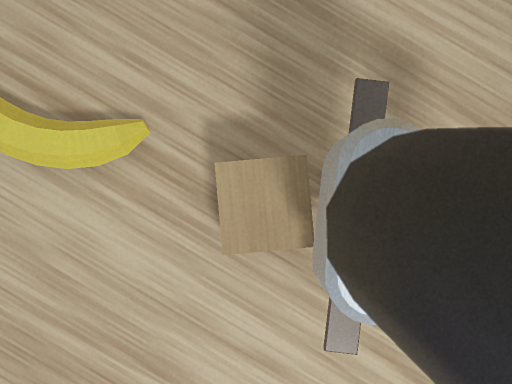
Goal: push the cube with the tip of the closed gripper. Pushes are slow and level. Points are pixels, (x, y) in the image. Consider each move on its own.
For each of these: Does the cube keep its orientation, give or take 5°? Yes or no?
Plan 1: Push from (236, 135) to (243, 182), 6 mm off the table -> No
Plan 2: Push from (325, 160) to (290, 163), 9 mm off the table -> No
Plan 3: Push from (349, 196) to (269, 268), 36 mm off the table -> No
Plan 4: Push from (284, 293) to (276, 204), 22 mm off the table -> No
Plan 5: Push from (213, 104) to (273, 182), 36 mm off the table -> No
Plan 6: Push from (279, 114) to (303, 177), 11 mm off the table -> No
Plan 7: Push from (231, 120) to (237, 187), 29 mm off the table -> No
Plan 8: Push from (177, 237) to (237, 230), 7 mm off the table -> No
